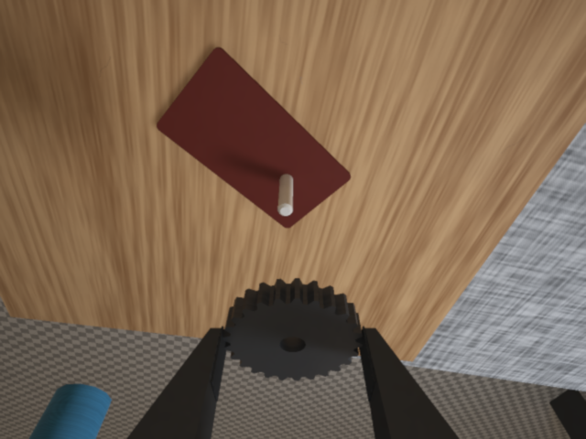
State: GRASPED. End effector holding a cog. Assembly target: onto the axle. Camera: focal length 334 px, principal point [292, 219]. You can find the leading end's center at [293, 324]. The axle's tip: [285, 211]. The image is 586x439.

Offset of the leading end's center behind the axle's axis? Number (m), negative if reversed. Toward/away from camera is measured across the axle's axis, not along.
-0.0017
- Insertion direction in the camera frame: [0.00, -0.59, 0.81]
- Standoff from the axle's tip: 0.0762 m
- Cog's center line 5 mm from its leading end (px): [292, 335]
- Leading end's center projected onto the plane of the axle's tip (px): [293, 208]
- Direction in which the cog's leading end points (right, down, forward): [0.01, -0.59, 0.81]
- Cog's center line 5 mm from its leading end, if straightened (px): [292, 335]
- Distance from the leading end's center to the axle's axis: 0.0049 m
